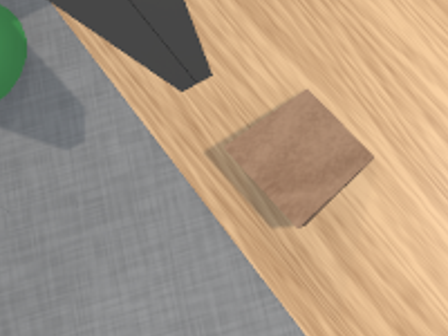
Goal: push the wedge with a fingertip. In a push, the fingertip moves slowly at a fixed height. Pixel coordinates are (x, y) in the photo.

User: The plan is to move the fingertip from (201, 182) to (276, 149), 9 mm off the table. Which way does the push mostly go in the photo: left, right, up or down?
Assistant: right

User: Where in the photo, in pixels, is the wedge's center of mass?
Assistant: (294, 163)

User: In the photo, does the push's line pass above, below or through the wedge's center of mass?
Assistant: Above it

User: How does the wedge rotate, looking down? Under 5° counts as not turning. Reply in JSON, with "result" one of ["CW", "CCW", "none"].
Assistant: {"result": "CW"}
